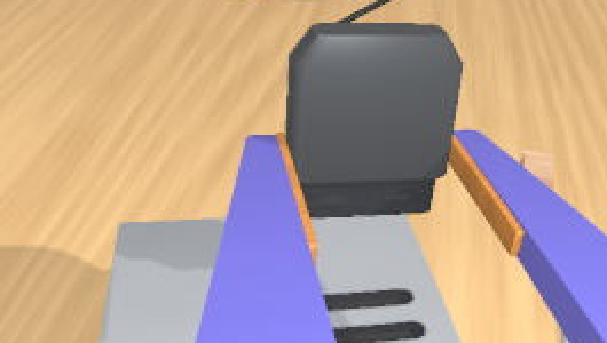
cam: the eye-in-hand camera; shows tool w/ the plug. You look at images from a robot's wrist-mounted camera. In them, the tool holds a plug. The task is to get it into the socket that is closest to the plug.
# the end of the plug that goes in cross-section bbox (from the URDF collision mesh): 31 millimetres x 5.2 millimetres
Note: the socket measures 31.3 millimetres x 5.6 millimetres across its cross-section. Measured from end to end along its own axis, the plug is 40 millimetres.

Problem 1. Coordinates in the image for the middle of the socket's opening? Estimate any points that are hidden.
(346, 301)

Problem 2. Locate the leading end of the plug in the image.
(361, 210)

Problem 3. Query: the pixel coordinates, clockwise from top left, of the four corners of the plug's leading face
(288, 206), (424, 200), (432, 213), (291, 219)

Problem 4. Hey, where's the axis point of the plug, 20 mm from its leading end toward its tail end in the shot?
(371, 124)

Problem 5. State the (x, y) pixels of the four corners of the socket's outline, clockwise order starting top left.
(278, 298), (408, 288), (414, 303), (280, 314)

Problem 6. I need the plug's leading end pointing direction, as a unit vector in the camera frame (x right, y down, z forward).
[0.02, 0.90, 0.43]

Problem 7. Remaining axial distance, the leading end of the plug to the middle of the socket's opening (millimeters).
24 mm

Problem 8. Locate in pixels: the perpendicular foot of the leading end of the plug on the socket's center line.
(352, 213)

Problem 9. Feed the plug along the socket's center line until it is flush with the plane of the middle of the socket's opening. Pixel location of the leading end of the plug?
(354, 297)

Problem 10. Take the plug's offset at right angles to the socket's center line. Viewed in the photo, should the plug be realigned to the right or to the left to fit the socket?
Left

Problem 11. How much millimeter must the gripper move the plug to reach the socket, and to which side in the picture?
2 mm to the left

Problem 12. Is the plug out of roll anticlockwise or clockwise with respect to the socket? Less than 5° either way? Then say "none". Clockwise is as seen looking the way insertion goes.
none

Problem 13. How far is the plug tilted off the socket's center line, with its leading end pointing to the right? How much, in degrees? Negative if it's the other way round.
-3

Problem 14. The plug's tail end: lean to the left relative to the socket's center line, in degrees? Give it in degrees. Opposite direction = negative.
-3
